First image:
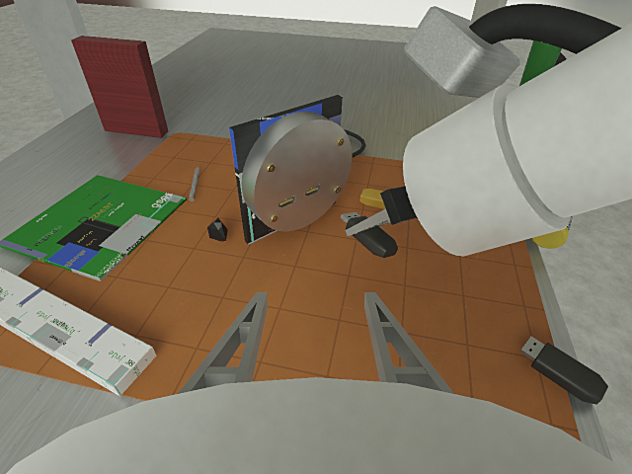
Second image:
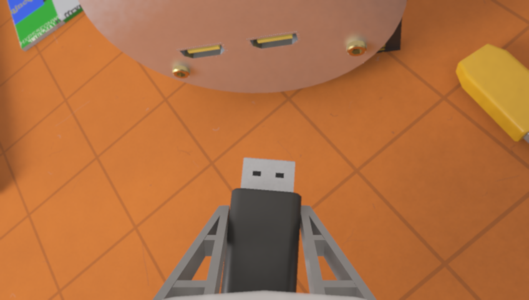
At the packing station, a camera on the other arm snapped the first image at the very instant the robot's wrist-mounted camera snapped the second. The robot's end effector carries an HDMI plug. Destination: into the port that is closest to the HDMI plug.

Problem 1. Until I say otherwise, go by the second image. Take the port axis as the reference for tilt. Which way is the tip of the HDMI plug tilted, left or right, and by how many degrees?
Right, 3 degrees
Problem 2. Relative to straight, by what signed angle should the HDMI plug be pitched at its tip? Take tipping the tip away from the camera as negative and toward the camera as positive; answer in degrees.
-2°
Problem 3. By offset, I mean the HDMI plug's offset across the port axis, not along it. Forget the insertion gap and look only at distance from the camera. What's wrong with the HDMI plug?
Too close to the camera.
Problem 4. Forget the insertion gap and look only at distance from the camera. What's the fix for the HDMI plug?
Move it away from the camera.
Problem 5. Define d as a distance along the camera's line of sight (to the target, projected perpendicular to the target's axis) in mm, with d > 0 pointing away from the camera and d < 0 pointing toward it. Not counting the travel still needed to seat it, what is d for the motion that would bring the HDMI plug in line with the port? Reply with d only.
0.9
